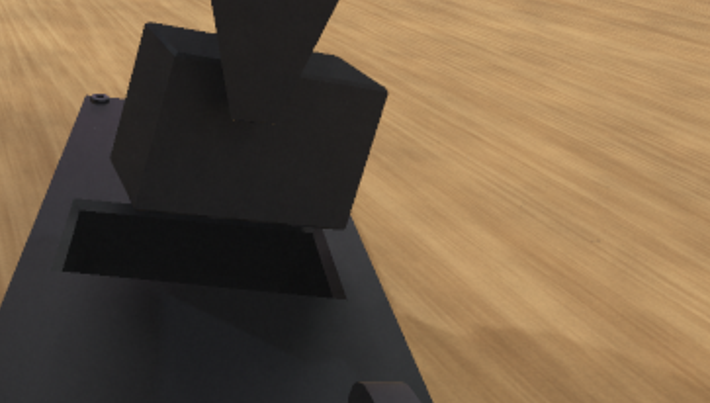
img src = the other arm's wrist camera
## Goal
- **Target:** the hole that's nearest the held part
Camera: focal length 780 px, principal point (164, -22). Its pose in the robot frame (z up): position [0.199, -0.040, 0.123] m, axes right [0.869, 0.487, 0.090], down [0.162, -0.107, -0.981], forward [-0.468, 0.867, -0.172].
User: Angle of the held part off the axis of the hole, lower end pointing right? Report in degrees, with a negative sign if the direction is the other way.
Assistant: -9
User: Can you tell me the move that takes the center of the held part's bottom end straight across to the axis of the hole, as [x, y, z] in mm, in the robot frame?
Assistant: [-2.3, -7.6, 0.0]
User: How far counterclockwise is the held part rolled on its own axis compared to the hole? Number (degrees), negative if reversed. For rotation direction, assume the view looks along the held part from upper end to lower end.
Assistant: 19
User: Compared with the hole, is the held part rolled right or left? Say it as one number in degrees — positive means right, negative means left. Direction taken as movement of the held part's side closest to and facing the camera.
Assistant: 19
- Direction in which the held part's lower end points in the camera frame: [-0.25, 0.96, 0.16]
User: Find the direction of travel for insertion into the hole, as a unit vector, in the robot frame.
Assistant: [0.00, 0.00, -1.00]
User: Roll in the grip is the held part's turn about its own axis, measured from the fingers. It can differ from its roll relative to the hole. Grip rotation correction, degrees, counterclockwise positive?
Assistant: -18°
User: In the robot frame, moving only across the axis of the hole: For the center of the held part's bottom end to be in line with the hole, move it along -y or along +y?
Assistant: -y
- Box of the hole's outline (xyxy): [61, 202, 335, 293]
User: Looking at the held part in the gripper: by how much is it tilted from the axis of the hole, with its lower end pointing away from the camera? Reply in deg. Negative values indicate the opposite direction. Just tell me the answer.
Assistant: -1
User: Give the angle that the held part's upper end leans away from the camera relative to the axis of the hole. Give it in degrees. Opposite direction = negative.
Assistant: 1
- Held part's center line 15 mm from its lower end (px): (242, 137)
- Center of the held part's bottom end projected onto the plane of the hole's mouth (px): (220, 234)
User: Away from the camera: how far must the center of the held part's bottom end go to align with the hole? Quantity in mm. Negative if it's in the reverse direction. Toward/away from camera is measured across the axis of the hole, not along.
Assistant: -6.1
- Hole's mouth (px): (197, 244)
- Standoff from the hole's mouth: 9.6 mm
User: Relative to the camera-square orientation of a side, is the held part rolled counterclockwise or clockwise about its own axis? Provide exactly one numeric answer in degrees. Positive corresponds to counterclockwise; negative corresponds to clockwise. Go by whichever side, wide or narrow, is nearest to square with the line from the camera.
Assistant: 28
